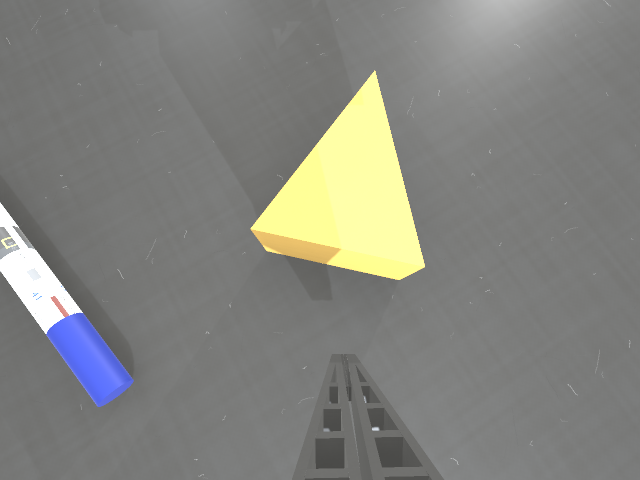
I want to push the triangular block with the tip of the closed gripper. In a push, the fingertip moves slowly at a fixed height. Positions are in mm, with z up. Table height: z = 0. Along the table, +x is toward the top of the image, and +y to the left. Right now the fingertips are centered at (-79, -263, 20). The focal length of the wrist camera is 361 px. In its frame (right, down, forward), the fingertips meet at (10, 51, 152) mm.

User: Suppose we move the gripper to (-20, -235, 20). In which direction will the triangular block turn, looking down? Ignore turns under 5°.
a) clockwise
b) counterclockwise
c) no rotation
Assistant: a

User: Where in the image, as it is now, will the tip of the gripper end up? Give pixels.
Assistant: (279, 224)
